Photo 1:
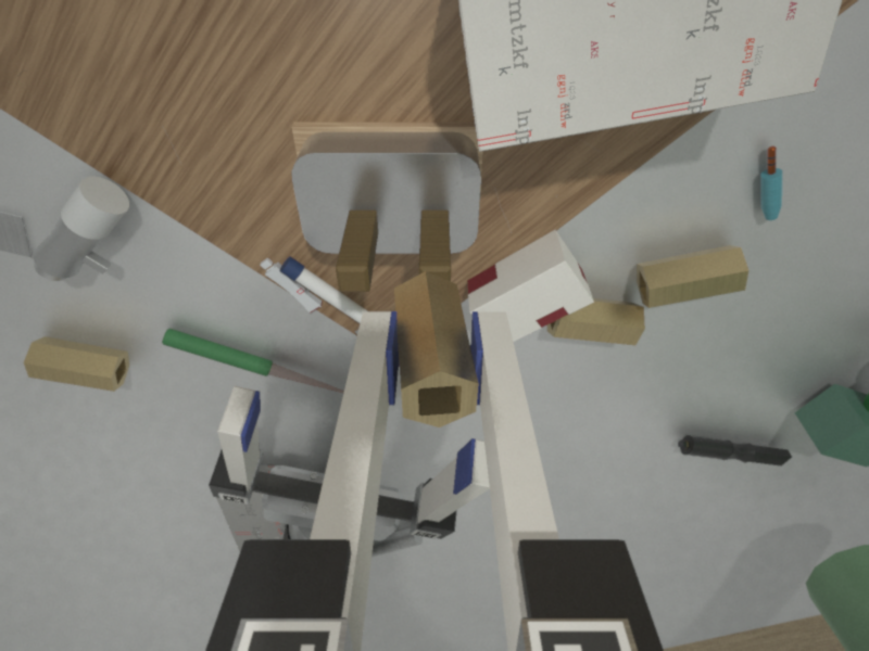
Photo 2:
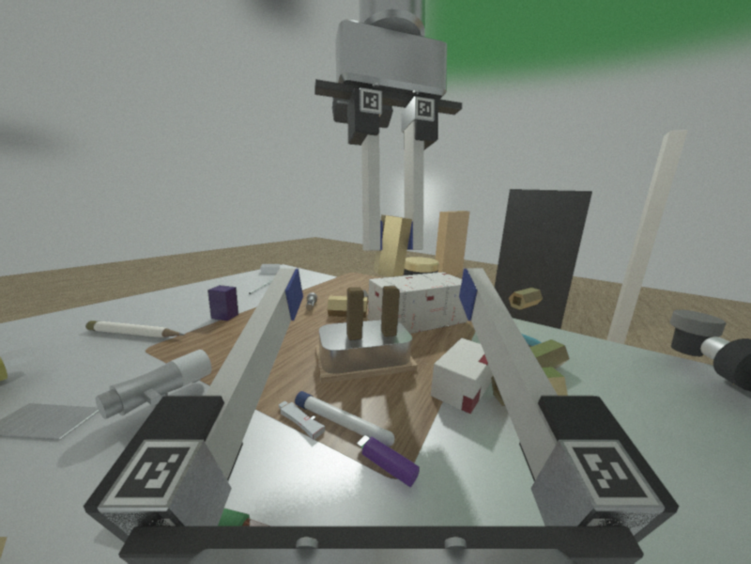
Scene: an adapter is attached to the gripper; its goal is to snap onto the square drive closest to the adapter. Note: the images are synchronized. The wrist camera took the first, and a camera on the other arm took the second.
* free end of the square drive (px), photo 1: (435, 281)
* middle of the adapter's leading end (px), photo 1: (425, 299)
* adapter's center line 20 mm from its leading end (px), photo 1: (430, 335)
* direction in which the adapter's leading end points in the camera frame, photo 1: [-0.10, -0.67, 0.74]
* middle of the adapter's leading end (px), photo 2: (388, 273)
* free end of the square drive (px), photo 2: (391, 287)
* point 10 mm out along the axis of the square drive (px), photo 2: (392, 276)
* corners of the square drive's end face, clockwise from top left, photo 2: (384, 285), (395, 285), (399, 288), (387, 289)
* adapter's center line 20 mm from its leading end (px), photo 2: (391, 251)
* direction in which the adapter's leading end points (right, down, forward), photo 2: [-0.14, 0.96, 0.23]
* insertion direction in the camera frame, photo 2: [-0.05, 0.96, 0.27]
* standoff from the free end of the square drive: 12.5 mm
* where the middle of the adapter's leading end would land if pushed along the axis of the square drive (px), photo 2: (387, 286)
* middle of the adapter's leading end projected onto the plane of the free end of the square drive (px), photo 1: (426, 279)

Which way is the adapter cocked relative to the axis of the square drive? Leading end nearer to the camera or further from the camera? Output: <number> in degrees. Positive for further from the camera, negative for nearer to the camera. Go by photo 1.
+0.6

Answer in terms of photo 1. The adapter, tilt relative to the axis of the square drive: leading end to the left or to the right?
left

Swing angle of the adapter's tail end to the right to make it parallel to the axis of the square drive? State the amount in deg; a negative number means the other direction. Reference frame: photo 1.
-5.7

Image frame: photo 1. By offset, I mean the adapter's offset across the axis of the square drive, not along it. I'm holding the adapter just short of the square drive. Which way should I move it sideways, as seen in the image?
Right.

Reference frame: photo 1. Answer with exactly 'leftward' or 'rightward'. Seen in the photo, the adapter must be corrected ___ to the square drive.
rightward

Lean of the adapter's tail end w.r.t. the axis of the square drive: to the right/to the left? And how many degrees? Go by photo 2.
5.2° right

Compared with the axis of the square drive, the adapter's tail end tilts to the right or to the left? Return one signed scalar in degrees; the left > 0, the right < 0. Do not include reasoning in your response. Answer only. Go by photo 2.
-5.2
